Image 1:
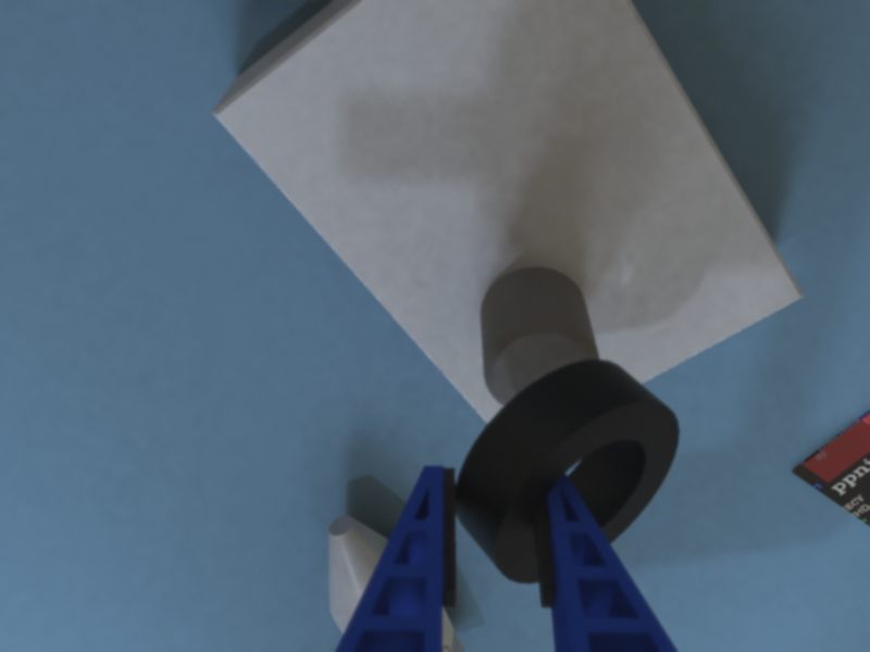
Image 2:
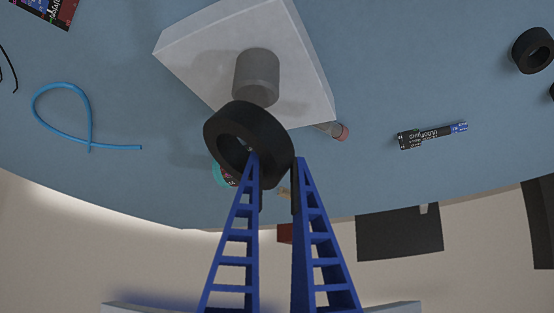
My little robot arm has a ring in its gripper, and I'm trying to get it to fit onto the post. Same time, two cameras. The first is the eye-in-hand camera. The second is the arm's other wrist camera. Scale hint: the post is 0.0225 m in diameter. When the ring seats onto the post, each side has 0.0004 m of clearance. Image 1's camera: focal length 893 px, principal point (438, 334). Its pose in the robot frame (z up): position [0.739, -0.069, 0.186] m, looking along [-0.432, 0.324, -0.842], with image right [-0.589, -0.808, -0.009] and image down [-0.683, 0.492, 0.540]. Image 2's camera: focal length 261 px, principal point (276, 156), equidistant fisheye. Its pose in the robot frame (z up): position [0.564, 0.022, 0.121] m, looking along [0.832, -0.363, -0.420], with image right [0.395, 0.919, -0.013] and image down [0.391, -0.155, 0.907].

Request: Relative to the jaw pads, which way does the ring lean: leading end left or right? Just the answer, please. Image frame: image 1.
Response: left

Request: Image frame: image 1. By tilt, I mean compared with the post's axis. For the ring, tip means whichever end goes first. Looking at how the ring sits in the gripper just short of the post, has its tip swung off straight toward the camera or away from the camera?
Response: Its tip has swung 14° toward the camera.

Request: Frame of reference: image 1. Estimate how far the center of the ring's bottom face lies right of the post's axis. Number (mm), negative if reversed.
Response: -1.4

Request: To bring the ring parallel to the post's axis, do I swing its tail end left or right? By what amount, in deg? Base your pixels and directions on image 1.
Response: 31° left

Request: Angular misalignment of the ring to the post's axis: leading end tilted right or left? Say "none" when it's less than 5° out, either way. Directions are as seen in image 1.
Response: left
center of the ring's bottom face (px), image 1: (546, 450)
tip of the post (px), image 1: (542, 375)
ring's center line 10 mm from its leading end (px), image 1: (584, 488)
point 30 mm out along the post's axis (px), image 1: (559, 482)
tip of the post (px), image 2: (255, 97)
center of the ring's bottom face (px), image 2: (255, 138)
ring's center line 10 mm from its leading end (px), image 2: (241, 153)
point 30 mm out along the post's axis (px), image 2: (251, 156)
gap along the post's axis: 21.6 mm
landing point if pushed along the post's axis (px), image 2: (258, 97)
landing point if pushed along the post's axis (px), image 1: (535, 377)
